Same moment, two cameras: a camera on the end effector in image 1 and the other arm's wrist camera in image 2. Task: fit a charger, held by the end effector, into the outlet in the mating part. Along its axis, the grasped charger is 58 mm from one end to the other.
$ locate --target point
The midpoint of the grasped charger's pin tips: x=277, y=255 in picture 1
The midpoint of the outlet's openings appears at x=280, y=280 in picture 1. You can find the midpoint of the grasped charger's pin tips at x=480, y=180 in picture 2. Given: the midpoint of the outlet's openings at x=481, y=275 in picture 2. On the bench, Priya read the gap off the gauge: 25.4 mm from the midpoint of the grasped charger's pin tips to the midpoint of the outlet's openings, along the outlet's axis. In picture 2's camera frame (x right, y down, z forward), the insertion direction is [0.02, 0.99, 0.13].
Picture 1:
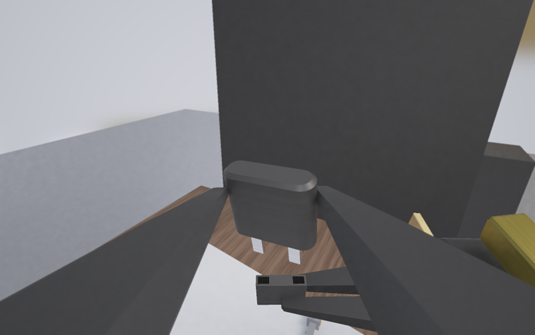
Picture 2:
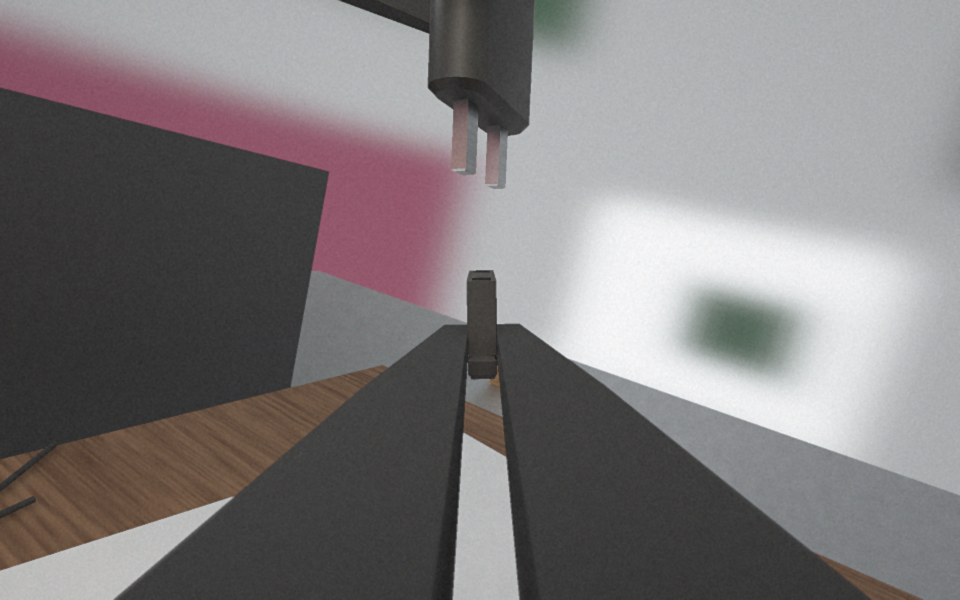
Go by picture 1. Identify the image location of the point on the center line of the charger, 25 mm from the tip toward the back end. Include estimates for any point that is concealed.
x=273, y=224
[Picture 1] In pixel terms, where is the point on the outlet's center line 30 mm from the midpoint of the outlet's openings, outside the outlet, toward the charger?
x=281, y=250
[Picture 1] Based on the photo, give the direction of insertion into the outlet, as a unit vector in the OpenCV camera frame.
[0.02, 0.81, 0.59]
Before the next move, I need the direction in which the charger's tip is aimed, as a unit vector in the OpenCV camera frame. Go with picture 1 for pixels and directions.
[0.10, 0.83, 0.54]
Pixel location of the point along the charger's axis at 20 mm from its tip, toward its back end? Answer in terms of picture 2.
x=483, y=105
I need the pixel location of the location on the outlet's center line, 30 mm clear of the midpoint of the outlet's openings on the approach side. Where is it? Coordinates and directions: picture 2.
x=479, y=162
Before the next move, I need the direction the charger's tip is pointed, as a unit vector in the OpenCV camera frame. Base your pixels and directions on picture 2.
[-0.04, 1.00, 0.05]
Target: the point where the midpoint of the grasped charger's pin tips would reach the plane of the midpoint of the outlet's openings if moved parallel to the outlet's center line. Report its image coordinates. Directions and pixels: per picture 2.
x=482, y=274
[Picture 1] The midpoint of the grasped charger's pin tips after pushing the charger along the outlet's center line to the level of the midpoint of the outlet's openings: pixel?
x=277, y=279
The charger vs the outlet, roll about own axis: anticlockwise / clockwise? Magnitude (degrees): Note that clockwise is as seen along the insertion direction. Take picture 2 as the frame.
clockwise, 23°
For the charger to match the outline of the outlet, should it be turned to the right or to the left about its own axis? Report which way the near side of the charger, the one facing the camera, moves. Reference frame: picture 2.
right
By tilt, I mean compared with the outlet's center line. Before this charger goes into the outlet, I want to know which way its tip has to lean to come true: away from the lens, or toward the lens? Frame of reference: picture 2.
Away from the lens
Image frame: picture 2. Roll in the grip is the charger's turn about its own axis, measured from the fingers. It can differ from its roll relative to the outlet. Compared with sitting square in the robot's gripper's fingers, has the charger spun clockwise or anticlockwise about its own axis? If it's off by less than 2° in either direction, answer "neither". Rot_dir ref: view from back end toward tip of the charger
clockwise
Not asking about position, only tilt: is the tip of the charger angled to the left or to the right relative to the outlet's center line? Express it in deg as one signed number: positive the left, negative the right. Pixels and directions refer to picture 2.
3
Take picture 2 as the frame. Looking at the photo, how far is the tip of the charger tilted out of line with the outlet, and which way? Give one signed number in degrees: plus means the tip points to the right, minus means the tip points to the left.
-3°
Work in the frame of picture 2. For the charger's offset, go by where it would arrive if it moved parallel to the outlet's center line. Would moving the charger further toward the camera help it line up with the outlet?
Yes
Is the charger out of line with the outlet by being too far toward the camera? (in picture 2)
No
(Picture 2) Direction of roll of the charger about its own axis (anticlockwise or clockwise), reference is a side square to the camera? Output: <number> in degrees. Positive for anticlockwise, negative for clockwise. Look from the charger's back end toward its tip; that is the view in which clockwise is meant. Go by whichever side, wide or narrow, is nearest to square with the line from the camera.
-23
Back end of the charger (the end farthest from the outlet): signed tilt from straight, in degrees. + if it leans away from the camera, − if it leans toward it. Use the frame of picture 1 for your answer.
3°
